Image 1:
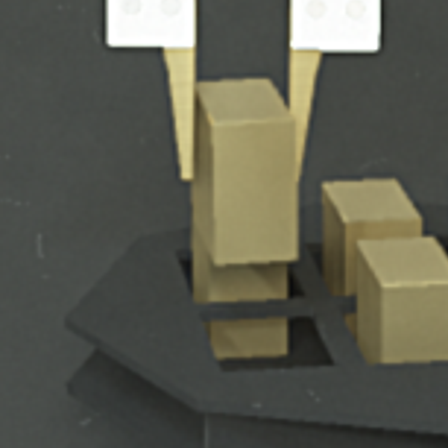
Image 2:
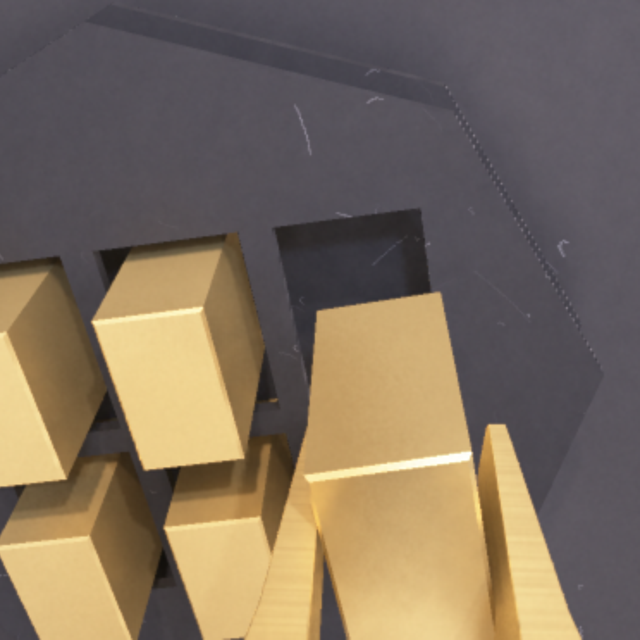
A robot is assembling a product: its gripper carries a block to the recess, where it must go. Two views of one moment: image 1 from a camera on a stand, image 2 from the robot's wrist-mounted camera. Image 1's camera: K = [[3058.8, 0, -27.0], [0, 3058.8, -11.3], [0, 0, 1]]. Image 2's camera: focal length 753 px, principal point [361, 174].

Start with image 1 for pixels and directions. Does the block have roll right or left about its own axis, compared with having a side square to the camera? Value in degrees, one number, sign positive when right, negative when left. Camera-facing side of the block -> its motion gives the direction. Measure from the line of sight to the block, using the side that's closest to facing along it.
9
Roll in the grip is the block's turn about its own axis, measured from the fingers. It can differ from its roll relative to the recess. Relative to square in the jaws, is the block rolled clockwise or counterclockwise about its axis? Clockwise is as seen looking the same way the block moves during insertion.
counterclockwise
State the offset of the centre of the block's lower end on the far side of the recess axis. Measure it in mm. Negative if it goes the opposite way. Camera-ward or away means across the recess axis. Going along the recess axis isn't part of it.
-3
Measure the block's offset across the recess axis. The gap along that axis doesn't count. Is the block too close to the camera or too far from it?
Too close
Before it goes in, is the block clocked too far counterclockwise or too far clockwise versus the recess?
counterclockwise
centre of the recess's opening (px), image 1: [267, 337]
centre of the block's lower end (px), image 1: [244, 240]
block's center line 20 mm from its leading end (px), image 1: [242, 150]
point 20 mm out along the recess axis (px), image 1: [266, 248]
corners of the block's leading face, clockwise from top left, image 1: [195, 221], [269, 216], [294, 261], [217, 266]
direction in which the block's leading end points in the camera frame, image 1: [0.04, 0.97, 0.25]
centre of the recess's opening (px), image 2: [362, 313]
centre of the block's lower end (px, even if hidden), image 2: [395, 386]
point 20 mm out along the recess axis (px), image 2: [362, 389]
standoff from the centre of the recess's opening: 23 mm
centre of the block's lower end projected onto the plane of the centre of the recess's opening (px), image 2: [389, 299]
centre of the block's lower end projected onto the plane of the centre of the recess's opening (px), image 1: [245, 342]
